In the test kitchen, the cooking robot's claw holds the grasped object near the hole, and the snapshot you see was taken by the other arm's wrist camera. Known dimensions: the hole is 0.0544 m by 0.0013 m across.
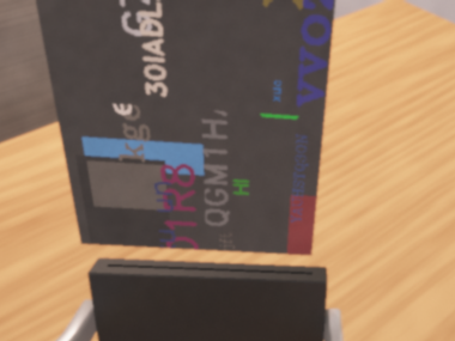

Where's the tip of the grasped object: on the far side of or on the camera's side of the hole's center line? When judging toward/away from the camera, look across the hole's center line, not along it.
camera's side
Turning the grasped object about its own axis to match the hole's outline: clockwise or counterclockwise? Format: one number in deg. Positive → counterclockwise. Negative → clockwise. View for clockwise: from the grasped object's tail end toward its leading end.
-1
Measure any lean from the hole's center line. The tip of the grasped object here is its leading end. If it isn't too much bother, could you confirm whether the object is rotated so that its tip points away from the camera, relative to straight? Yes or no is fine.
Yes
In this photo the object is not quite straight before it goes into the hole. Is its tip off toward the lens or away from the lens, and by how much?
Away from the lens, 8°
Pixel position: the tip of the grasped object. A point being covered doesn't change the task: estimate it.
[198, 249]
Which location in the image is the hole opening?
[210, 269]
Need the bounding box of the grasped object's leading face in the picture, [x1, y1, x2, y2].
[87, 242, 305, 255]
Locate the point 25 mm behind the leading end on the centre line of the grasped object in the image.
[193, 150]
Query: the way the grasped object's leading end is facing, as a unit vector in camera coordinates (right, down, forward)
[-0.08, 0.80, 0.59]
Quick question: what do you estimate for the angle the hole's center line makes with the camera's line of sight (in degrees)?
62
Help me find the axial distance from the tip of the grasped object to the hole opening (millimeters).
11.9
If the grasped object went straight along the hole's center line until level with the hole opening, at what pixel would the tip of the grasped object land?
[200, 292]
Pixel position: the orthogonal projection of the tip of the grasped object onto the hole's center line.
[209, 228]
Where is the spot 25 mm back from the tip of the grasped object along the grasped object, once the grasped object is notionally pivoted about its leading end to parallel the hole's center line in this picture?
[193, 145]
